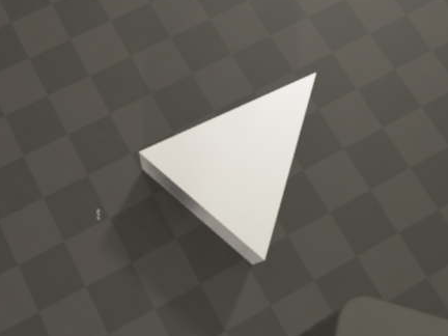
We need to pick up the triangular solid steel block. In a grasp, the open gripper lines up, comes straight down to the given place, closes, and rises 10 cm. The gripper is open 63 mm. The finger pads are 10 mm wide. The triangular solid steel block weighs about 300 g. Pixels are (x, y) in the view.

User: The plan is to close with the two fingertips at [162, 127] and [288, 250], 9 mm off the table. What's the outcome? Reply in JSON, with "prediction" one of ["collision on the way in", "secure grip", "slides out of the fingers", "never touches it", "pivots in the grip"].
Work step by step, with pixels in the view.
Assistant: Way in: clear.
The fingers overlap it by 14 mm from their tips.
Width at the pads: 46 mm
Once gripped, the pads press on it about 25° from head-on.
Weight: about 300 g
Center of mass: [236, 167], 8 mm horizontally from the middle of where it's gripped
The pads can hold that.
Answer: {"prediction": "secure grip"}
